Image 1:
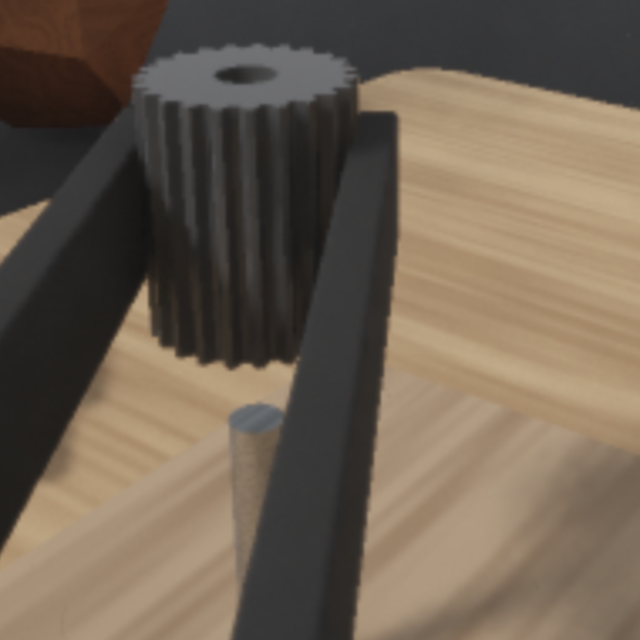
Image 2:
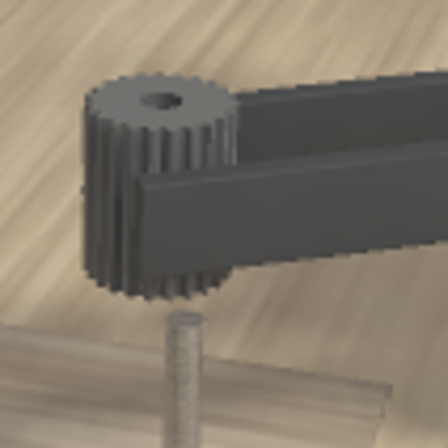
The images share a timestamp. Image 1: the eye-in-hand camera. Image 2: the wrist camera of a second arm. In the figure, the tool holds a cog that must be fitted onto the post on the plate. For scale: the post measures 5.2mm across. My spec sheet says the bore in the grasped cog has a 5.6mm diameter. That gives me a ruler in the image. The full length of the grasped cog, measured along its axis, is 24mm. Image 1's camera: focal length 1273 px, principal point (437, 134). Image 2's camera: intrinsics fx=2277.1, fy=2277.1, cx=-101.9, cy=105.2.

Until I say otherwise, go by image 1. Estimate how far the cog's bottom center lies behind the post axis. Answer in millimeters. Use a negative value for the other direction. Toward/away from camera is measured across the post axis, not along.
4.1

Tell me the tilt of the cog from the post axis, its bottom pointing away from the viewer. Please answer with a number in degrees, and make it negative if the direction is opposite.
0.0
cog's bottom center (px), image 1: (256, 317)
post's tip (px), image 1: (256, 418)
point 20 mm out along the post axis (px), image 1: (247, 221)
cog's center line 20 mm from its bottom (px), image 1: (248, 116)
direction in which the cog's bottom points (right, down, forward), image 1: [-0.01, 0.94, 0.33]
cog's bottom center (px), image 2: (157, 267)
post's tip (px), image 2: (184, 318)
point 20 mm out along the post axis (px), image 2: (188, 183)
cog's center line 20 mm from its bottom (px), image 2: (160, 128)
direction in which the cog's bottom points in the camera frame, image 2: [0.02, 0.92, 0.39]
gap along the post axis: 8.4 mm
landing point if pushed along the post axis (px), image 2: (155, 323)
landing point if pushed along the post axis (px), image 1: (260, 394)
